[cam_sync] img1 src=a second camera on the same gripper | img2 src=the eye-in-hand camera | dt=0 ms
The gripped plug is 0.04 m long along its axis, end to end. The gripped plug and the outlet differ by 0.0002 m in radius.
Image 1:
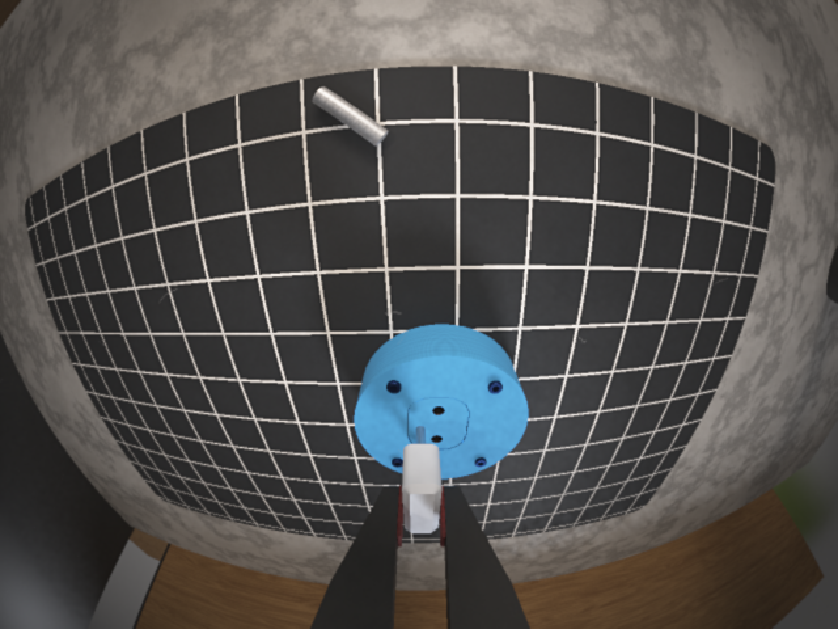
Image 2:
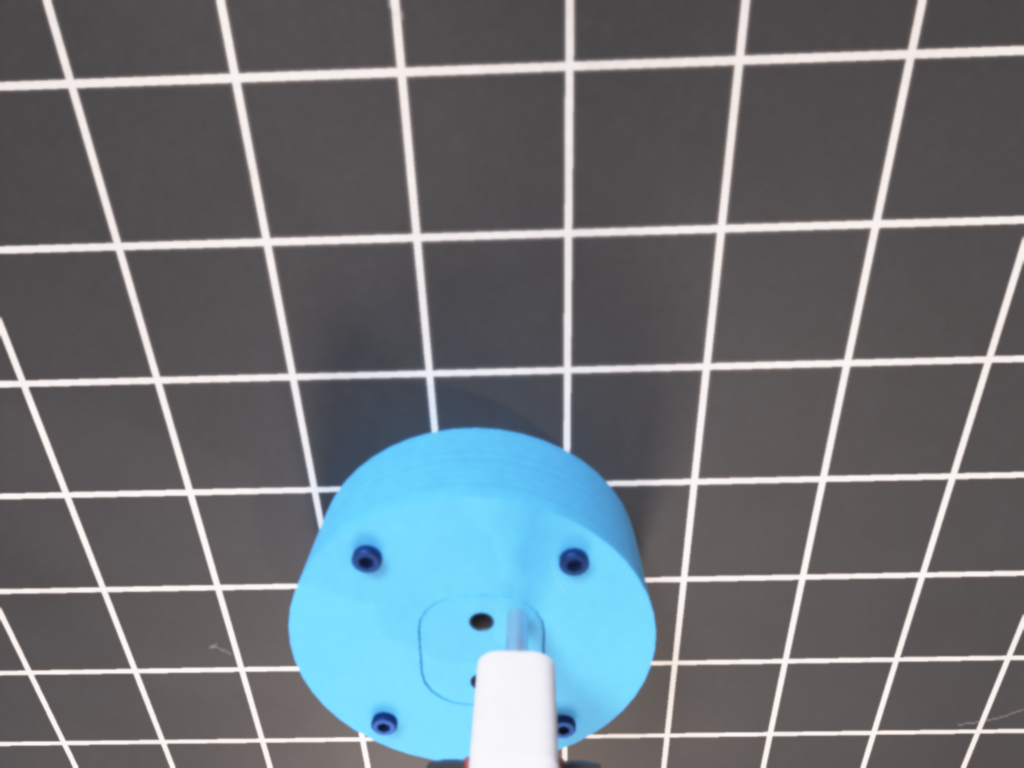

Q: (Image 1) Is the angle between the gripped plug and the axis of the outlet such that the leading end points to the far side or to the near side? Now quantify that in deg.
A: far side, 1 deg

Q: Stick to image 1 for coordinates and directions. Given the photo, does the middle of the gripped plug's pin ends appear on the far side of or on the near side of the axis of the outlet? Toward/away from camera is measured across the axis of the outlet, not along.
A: far side

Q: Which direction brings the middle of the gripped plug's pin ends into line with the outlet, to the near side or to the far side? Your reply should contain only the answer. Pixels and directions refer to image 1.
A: near side

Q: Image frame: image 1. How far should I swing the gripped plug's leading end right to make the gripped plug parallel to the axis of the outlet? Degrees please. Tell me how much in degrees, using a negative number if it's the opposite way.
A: 1

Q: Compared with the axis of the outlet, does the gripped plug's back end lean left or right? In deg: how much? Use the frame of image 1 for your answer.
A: right, 1 deg

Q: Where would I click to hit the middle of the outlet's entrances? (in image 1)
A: (437, 425)

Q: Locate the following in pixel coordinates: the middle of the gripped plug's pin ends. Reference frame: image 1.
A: (420, 442)

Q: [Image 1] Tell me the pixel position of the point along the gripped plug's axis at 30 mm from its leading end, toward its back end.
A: (421, 495)

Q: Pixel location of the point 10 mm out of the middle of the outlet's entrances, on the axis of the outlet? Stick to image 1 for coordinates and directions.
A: (438, 441)

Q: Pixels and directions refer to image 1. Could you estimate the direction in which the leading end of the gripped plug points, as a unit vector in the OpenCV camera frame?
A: [-0.01, -0.43, 0.90]

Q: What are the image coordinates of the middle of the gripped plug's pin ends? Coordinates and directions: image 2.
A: (517, 645)

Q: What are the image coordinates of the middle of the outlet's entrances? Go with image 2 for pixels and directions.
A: (481, 652)

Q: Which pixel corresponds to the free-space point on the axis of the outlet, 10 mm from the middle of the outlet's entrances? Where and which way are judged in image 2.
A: (479, 690)

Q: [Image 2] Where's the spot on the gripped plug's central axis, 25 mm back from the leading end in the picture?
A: (514, 755)

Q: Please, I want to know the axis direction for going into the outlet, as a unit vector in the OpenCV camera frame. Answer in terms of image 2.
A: [0.01, -0.44, 0.90]

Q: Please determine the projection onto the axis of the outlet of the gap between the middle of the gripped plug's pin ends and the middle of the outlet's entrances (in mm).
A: 4.4 mm

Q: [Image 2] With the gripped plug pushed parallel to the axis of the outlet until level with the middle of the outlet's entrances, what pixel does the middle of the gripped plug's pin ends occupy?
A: (517, 630)

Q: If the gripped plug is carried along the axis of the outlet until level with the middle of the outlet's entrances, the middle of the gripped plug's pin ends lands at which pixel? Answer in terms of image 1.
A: (420, 435)
